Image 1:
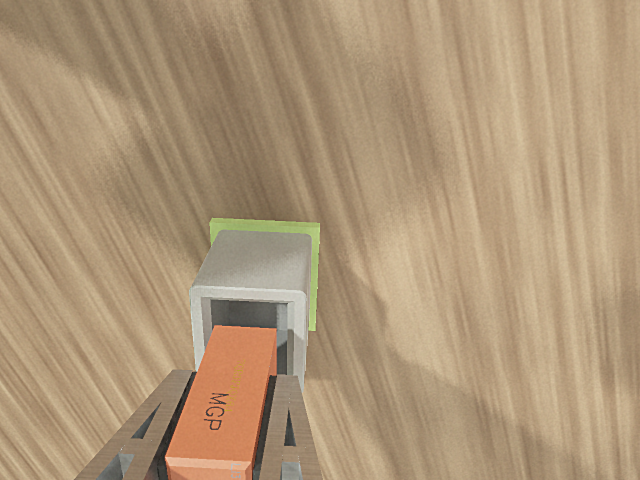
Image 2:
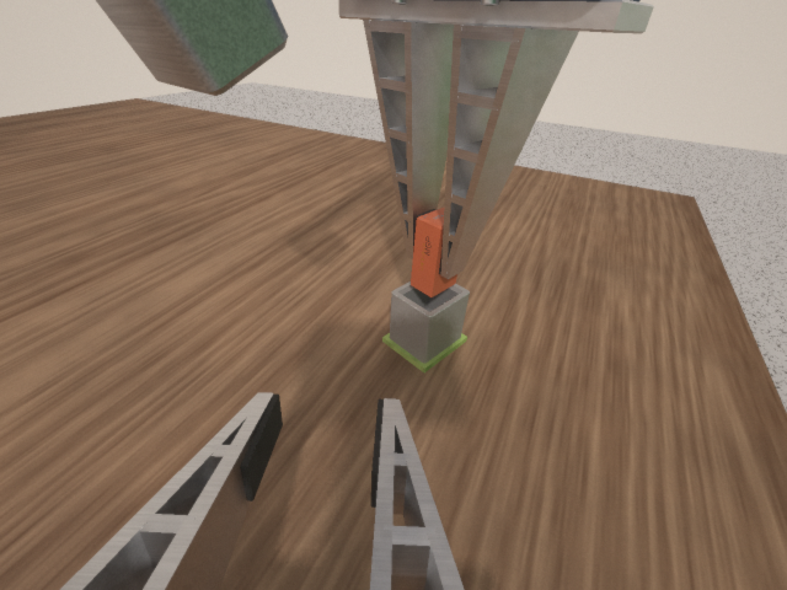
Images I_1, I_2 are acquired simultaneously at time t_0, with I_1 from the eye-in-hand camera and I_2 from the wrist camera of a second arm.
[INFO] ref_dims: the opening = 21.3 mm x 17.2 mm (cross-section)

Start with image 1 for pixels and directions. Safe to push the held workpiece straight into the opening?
Yes. It's lined up and straight, so guide it straight in.
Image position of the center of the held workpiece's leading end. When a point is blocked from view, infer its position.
(247, 356)
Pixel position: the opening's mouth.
(248, 344)
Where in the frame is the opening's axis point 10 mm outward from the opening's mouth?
(241, 374)
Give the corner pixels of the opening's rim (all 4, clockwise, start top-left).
(208, 303), (287, 307), (286, 382), (213, 379)
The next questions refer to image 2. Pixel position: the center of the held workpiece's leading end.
(433, 285)
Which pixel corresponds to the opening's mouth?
(431, 291)
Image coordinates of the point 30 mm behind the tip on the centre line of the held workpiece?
(441, 228)
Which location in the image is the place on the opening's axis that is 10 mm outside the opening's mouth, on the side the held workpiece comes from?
(433, 273)
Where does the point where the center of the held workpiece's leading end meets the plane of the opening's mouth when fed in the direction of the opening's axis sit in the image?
(432, 290)
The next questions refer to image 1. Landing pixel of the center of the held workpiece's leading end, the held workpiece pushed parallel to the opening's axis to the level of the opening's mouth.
(249, 348)
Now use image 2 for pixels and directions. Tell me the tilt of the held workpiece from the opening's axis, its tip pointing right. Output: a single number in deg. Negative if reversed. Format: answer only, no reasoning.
-1
